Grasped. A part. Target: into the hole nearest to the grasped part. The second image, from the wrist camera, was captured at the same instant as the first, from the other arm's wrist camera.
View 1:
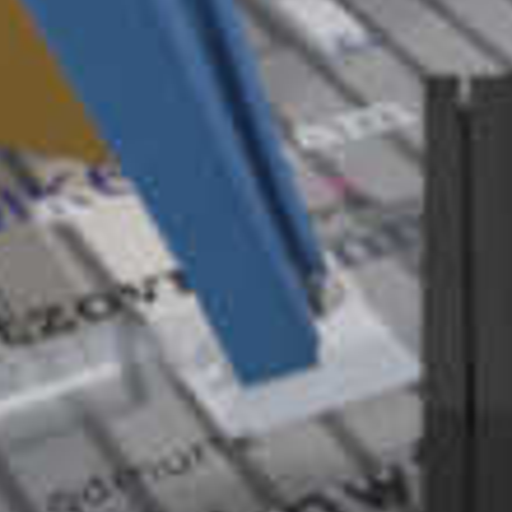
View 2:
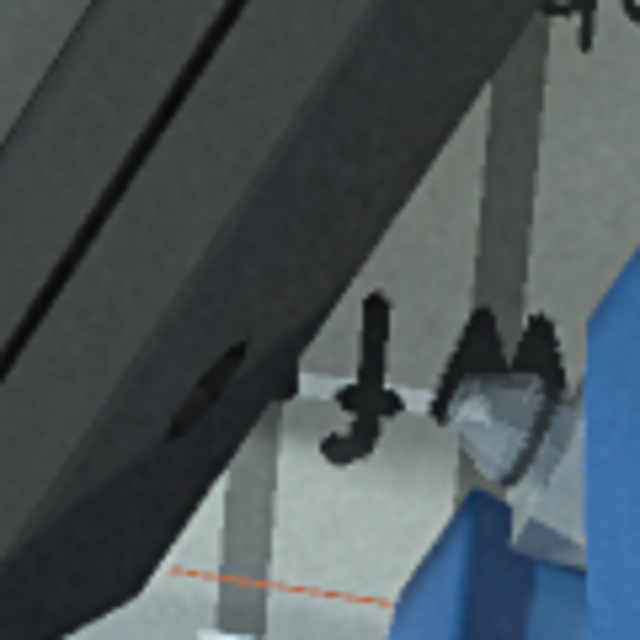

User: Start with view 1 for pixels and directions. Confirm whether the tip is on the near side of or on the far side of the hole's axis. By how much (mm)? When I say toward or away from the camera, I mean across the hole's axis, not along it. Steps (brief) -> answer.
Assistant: View 1: tip at (344, 287), hole at (423, 240)
View 2: tip at (455, 400), hole at (207, 390)
Let g be the gap along the axis, d the offset away from view 1's camera, and s the offset downward in view 1
s ≈ 5.7 mm
In view 1 it looks 9.5 mm out along the axis: 1.0 g = 9.5
In view 2 it looks -6.7 mm across the axis (down is positive): 0.59 d - 0.8 s = -6.7
Solving: g = 9.5 mm, d = -3.6 mm
Final answer: Near side, 3.6 mm

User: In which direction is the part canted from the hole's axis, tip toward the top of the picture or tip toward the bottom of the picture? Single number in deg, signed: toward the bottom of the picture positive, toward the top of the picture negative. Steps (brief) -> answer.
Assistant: Tip at (344, 287)
30 mm back along its center line: (114, 368)
If it were straight, that would be at (96, 286)
The difference has a component of 82.3 px toward the bottom of the picture
At about 8.27 px/mm, that's 82.3 / 8.27 = 10.0 mm
Its tail end leans asin(10.0 / 30) = 19° that way, so its tip points toward the top of the picture
Final answer: -19

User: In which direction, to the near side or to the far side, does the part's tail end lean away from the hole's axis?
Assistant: Far side
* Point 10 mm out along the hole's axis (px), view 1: (341, 240)
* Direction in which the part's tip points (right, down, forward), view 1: [0.94, -0.31, -0.12]
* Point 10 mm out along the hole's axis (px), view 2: (375, 517)
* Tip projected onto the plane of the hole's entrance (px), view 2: (296, 280)
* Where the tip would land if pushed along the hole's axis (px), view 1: (422, 288)
